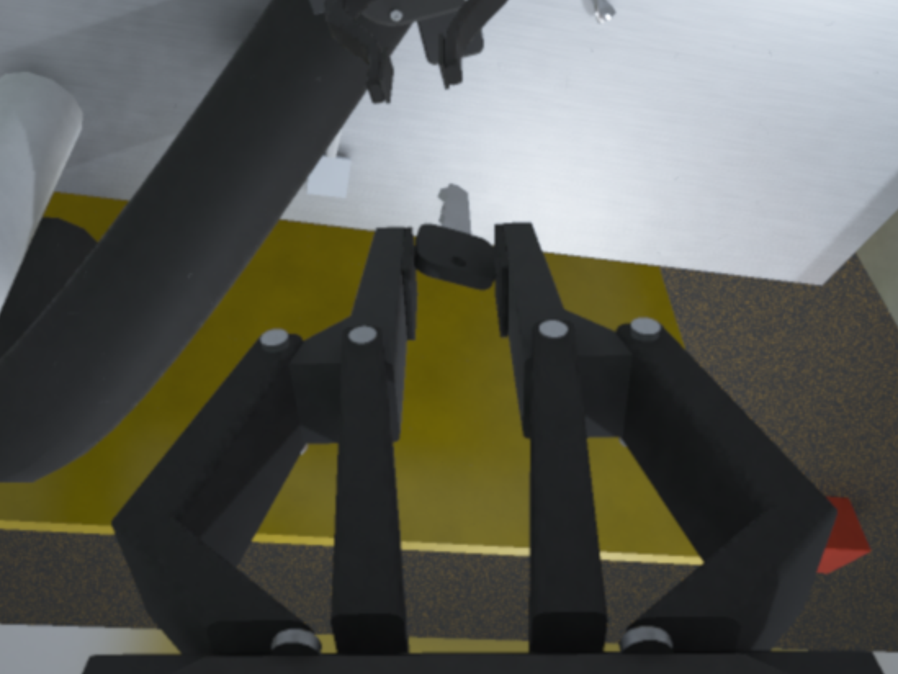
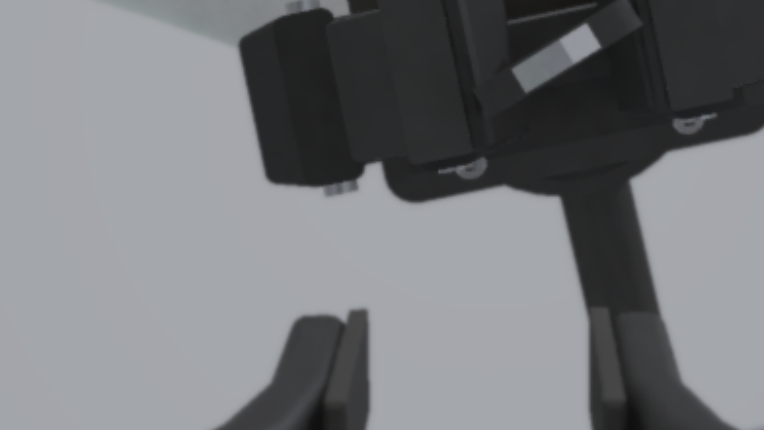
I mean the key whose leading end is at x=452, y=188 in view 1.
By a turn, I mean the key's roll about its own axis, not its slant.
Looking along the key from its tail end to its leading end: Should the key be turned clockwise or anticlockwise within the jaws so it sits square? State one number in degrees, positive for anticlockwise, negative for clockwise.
20

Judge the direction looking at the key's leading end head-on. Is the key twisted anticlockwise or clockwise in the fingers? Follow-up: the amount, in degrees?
Anticlockwise, 20 degrees
